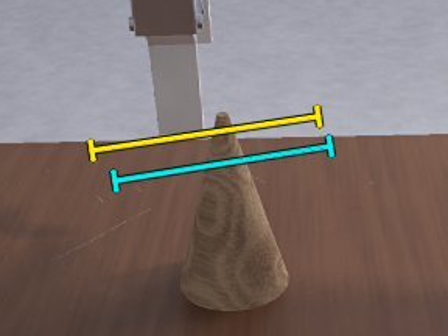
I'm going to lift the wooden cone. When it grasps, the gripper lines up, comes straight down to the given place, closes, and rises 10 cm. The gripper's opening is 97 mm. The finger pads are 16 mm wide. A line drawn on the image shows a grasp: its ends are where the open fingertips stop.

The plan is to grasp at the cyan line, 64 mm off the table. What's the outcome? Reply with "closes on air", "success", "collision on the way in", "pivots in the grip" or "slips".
success
